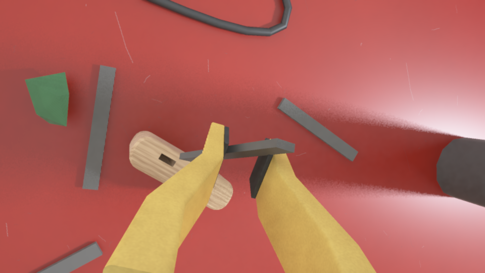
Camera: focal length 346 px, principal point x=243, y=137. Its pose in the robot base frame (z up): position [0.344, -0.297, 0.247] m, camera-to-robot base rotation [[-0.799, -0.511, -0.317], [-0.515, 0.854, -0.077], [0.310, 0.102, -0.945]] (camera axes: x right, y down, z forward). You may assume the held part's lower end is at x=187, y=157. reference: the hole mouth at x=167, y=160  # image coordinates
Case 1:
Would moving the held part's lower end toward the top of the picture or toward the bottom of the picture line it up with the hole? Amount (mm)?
2.4 mm down
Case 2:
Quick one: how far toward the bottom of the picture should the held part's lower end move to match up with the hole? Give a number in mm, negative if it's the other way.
+2.4
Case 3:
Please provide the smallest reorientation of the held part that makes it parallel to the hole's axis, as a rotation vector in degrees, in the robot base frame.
[-20, 10, 0]
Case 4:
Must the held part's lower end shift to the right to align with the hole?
no
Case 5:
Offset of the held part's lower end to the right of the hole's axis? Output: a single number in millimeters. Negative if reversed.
+10.2
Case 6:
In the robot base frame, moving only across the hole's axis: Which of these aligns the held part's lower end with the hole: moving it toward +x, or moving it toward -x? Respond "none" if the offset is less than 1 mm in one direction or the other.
+x
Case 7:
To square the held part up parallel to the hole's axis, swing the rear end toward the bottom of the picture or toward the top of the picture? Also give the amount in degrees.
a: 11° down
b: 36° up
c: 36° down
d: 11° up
a
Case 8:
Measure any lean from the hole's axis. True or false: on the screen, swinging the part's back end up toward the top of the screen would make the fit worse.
True
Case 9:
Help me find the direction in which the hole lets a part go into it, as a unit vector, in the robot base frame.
[0.00, 0.00, -1.00]
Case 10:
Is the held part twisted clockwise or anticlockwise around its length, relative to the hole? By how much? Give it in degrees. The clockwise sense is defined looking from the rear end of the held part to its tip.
17° anticlockwise
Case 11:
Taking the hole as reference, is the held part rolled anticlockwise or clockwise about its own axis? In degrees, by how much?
17° anticlockwise
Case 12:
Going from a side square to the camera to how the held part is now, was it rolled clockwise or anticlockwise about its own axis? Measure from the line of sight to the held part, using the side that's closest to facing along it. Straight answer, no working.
clockwise
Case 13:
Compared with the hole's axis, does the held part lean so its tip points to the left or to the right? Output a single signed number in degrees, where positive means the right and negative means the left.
-19
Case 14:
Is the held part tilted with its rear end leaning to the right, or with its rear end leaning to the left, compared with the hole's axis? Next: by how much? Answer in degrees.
19° right
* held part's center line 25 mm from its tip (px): x=209, y=155
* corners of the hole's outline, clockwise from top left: x=161, y=153, x=176, y=161, x=172, y=167, x=158, y=158
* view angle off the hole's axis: 11°
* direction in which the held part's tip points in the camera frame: [-0.59, 0.10, 0.80]
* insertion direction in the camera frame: [-0.31, -0.10, 0.95]
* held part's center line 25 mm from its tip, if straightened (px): x=194, y=165
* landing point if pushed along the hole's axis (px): x=184, y=155
